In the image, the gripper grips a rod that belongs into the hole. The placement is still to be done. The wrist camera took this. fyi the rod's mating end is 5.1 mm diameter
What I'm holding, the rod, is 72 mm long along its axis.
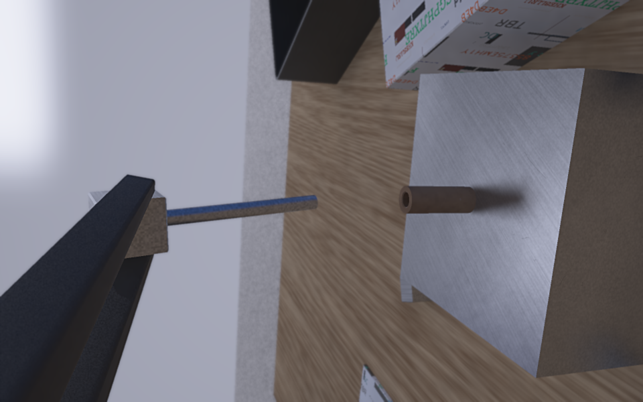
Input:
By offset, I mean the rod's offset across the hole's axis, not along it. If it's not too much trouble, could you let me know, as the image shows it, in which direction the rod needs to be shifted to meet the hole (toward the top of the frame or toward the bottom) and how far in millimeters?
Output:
Toward the top of the frame, 1 mm

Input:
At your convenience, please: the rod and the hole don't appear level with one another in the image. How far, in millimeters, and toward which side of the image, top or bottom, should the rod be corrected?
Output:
Toward the top, 1 mm

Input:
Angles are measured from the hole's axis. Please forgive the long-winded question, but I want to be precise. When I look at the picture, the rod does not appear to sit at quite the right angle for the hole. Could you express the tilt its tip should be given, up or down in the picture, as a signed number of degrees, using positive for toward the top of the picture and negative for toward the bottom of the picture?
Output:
-5°

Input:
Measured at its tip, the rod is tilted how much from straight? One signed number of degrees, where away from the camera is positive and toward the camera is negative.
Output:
+11°

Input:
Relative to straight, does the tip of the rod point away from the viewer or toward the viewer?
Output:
away

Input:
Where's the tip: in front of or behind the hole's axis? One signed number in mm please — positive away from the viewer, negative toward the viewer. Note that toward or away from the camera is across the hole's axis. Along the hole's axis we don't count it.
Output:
1
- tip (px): [314, 202]
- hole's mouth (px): [405, 199]
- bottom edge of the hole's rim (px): [405, 207]
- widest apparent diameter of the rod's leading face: 14 px
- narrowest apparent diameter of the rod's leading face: 7 px

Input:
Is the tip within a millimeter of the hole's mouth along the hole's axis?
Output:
no
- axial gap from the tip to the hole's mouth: 35 mm
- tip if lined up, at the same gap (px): [314, 199]
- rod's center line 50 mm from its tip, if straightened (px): [165, 202]
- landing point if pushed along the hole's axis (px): [404, 202]
